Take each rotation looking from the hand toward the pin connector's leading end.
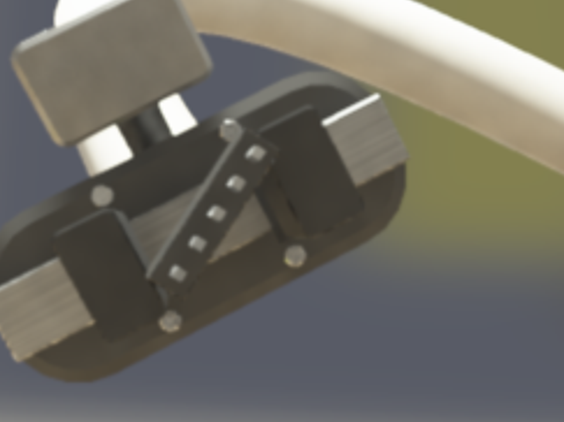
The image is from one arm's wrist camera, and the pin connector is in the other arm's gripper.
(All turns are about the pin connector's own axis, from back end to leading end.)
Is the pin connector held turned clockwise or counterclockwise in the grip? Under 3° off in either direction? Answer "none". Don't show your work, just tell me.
Clockwise
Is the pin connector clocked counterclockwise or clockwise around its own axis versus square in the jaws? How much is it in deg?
29° clockwise
